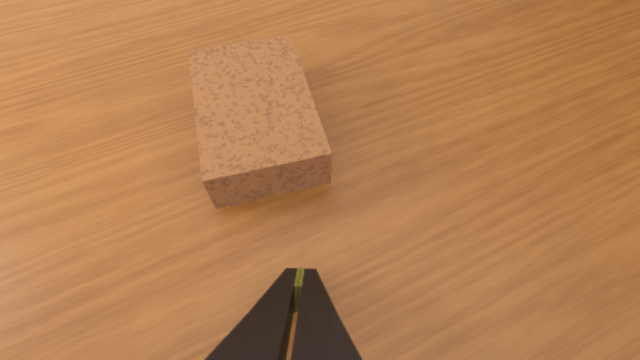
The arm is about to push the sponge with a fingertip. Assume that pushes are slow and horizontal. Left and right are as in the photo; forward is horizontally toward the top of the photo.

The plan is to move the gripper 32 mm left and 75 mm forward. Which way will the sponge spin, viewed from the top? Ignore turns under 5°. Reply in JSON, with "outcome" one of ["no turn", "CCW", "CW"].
{"outcome": "CW"}
